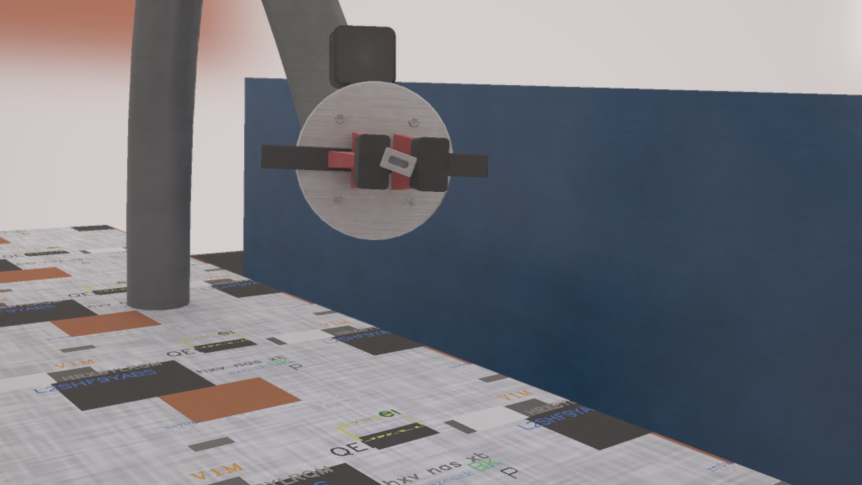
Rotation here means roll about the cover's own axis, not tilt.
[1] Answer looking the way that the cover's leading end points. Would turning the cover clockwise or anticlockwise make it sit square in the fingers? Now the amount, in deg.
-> Clockwise, 17.7°
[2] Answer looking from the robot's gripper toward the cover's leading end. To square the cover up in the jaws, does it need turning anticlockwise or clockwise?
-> Clockwise
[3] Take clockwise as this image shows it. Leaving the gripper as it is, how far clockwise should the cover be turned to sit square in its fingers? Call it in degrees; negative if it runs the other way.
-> -17.7
